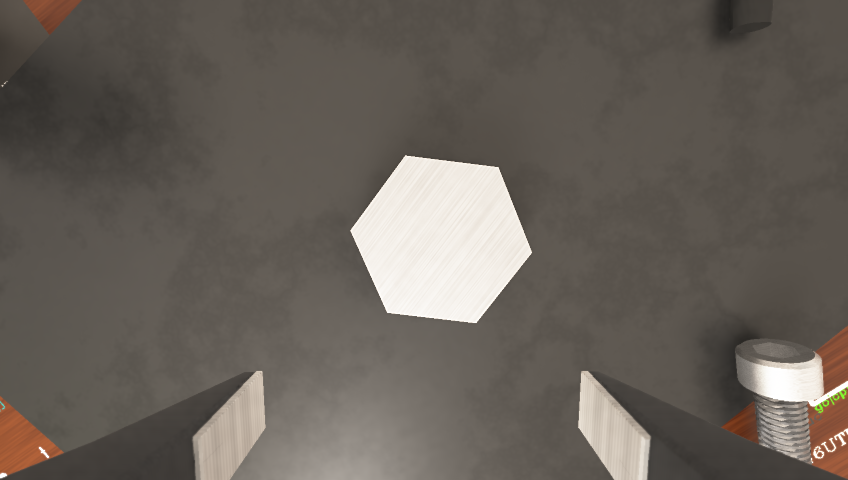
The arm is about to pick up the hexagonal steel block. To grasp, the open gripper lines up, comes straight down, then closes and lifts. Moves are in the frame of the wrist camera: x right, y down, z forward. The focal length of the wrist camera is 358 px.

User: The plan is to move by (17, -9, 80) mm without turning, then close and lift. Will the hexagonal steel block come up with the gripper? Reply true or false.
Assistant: false

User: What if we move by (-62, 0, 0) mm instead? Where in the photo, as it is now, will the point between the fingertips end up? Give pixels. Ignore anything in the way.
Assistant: (191, 399)

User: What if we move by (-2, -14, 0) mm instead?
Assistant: (415, 345)

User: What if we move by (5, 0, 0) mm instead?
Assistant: (439, 399)

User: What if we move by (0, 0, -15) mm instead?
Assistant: (421, 429)
